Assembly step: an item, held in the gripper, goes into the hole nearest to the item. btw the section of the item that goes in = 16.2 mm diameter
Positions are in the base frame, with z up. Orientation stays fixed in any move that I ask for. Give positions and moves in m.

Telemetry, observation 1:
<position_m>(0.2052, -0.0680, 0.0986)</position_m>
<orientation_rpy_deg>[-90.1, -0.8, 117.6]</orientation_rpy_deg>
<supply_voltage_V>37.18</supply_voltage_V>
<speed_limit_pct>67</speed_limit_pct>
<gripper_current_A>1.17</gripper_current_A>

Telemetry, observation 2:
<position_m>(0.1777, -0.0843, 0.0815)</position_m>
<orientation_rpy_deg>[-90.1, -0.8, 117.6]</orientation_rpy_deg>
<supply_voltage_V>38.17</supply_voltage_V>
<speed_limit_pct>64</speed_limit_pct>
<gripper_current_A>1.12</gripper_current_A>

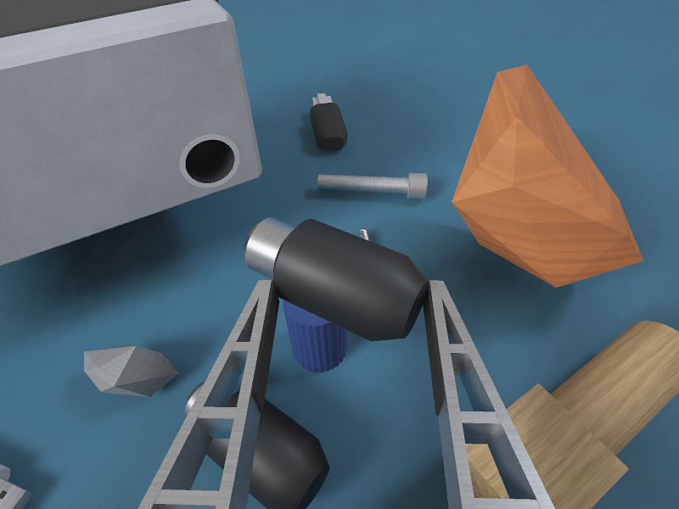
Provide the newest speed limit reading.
64%
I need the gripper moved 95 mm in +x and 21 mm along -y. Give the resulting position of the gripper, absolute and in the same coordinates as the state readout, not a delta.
(0.2727, -0.1053, 0.0815)
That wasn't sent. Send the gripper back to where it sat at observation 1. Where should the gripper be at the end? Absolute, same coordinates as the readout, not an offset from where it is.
(0.2052, -0.0680, 0.0986)
